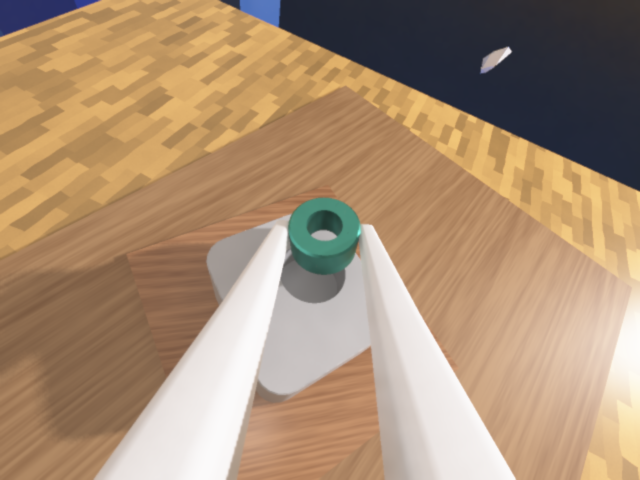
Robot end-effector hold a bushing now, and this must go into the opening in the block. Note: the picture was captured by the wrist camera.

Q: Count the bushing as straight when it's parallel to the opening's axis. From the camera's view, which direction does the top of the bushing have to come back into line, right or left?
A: Right
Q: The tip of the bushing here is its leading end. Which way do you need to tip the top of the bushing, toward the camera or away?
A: away
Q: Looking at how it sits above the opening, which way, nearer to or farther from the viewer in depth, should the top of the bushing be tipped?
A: Away from the viewer
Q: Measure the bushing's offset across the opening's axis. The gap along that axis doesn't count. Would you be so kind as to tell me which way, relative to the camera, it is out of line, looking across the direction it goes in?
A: Away from the camera
